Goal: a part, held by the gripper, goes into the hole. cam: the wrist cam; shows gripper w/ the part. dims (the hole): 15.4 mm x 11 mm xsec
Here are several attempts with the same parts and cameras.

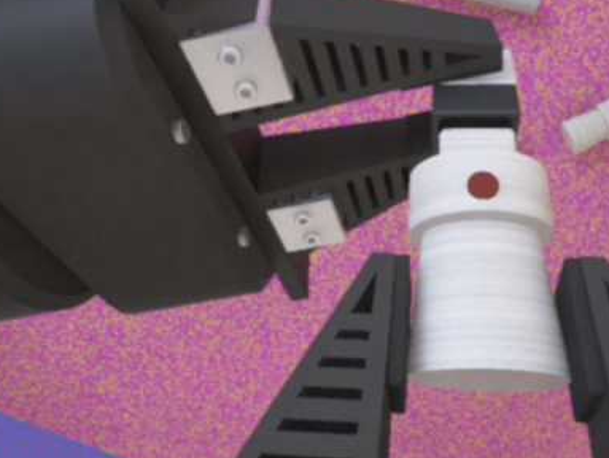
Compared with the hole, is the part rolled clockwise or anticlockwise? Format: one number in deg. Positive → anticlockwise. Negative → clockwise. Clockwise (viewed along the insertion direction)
0

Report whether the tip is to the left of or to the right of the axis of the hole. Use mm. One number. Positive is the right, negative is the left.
0.2

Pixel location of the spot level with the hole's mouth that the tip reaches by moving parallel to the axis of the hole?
(474, 129)

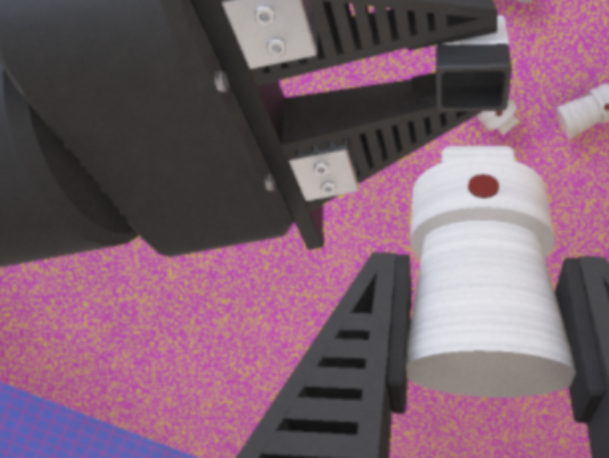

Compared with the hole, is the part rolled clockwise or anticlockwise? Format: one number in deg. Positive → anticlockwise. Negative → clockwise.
0

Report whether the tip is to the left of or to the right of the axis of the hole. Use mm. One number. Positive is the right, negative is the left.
0.0

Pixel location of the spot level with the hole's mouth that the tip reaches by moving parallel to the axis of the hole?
(472, 89)

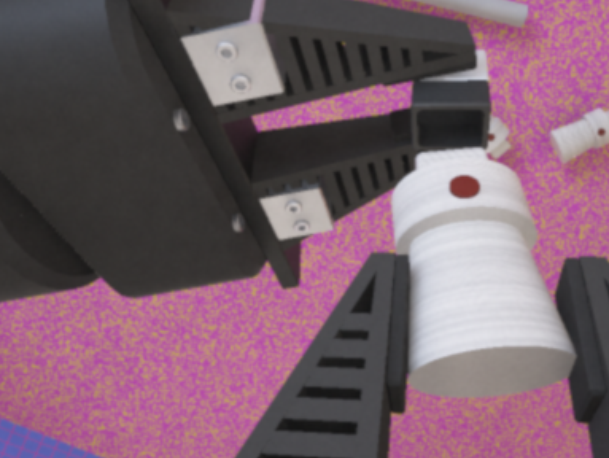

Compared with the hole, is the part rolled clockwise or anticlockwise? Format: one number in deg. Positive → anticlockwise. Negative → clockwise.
0

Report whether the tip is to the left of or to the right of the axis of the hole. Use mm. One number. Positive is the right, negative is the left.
-0.1

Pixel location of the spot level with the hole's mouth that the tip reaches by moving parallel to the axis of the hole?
(449, 128)

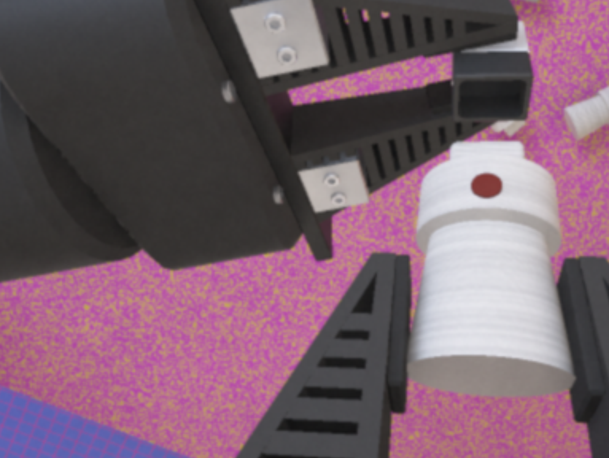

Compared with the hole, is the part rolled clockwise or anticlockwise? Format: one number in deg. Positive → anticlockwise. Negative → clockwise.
4

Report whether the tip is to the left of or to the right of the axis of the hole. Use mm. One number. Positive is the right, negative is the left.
-2.1

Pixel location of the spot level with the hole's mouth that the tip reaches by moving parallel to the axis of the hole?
(482, 99)

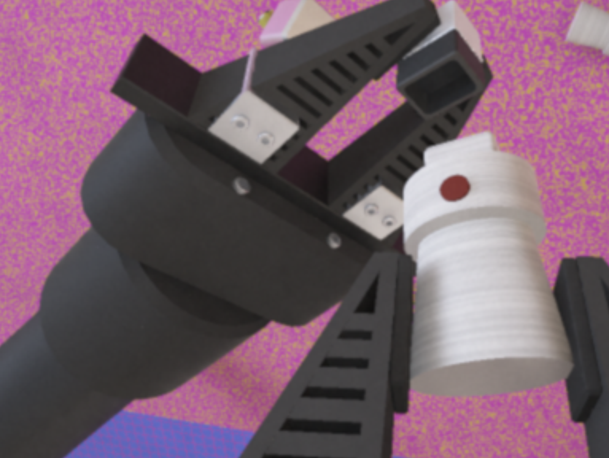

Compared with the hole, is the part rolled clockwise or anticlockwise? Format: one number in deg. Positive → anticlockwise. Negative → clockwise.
-15

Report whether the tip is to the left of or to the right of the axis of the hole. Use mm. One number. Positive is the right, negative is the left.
4.7

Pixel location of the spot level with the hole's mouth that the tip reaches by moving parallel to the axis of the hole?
(459, 80)

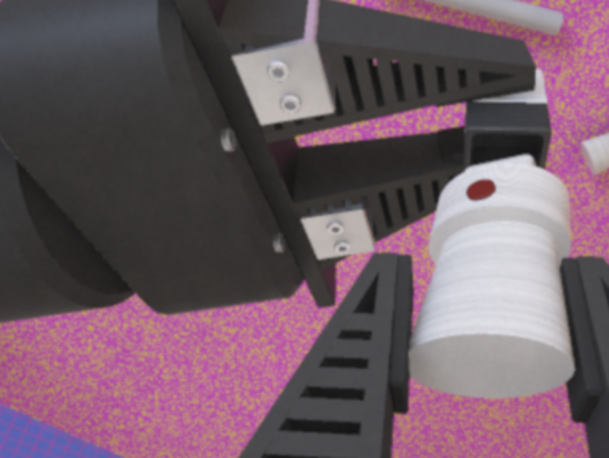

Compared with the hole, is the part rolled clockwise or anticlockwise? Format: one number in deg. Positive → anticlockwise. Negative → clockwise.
22

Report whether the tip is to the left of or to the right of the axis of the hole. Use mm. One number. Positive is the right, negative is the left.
-0.7

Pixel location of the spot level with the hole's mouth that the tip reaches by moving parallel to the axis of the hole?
(503, 159)

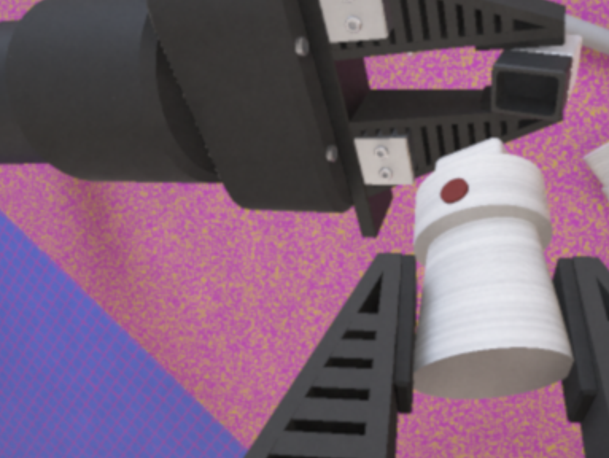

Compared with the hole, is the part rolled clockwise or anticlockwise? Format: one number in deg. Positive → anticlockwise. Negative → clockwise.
26

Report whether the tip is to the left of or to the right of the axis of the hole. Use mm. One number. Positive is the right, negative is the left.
-2.3

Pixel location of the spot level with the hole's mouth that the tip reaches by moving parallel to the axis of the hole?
(514, 96)

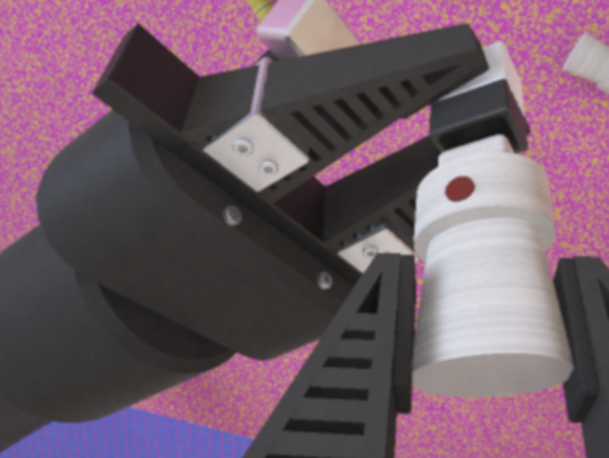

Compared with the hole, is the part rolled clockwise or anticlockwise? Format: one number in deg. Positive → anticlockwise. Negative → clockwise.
0

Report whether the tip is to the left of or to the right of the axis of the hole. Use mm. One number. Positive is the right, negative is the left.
0.0

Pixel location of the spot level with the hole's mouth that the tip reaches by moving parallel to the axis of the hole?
(478, 143)
